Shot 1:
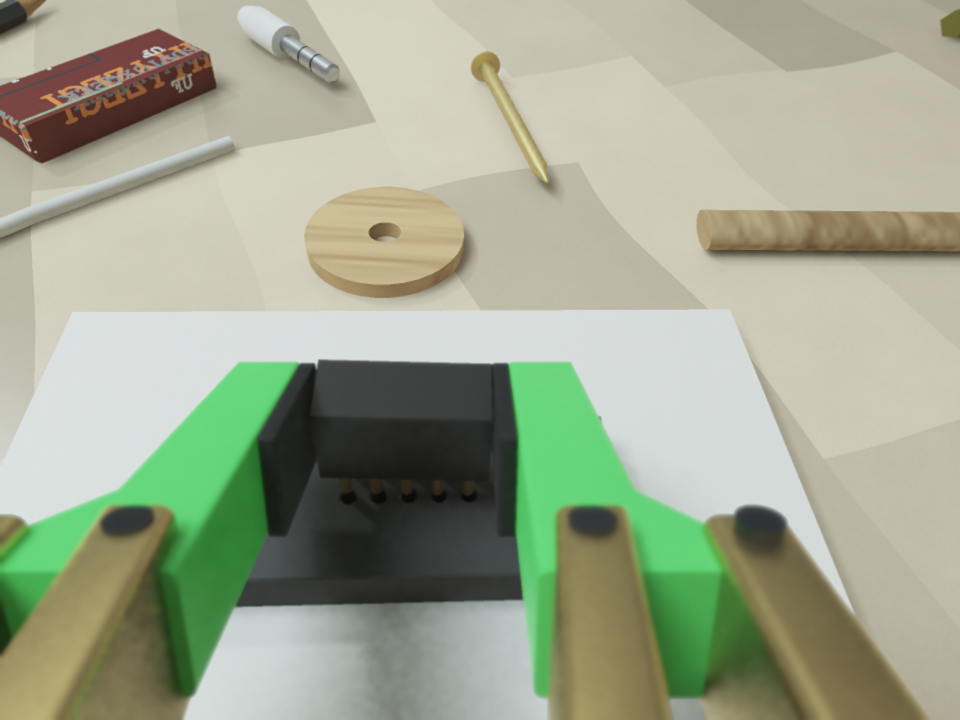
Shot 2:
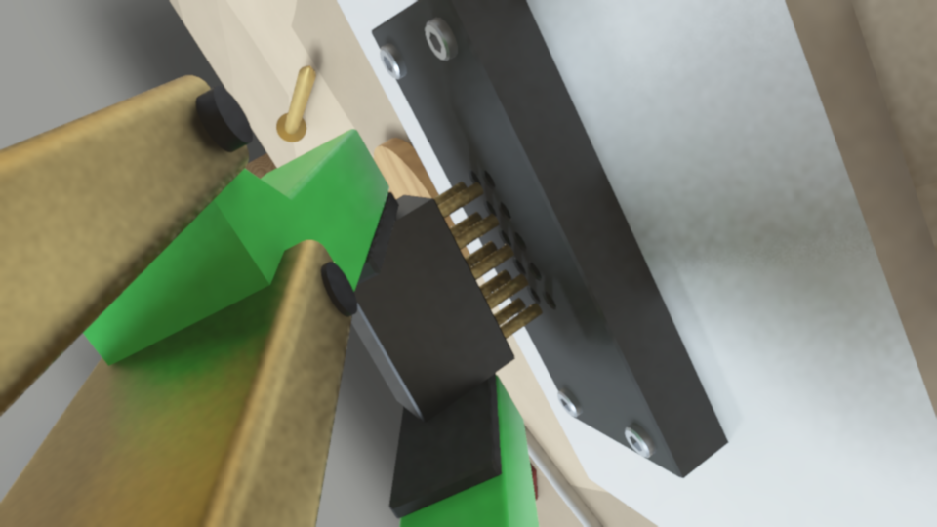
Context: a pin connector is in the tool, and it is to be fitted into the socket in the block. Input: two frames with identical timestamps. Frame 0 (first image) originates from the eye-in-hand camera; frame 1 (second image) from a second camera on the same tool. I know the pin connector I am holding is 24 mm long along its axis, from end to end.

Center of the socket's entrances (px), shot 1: (409, 483)
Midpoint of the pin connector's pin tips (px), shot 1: (407, 476)
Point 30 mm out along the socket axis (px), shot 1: (404, 365)
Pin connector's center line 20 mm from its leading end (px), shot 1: (404, 404)
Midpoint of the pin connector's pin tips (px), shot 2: (501, 248)
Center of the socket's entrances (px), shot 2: (512, 240)
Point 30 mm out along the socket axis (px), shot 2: (337, 351)
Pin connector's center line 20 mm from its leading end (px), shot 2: (388, 322)
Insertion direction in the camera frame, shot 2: [0.81, -0.52, 0.27]
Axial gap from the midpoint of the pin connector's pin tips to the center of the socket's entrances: 2.0 mm
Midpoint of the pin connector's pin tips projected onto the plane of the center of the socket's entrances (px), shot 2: (512, 241)
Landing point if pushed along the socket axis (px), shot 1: (408, 482)
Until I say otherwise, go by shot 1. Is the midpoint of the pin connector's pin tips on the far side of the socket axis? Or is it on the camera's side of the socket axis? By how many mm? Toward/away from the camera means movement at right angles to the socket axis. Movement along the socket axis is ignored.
Far side, 0.1 mm
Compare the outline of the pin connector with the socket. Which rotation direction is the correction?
Counterclockwise
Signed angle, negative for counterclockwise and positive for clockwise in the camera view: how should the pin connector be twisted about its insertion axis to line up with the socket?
-2.4°
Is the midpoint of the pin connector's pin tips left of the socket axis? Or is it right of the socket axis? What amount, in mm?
Left, 0.2 mm
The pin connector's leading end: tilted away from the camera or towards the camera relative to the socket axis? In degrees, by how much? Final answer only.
Away, 2.0 degrees
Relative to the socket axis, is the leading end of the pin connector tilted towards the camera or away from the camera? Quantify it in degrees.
Away, 2.0 degrees
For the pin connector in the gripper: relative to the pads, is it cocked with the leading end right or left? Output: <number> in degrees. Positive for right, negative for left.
-2.0
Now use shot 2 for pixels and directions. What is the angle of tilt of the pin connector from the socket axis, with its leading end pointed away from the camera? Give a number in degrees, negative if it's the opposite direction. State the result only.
+2.0
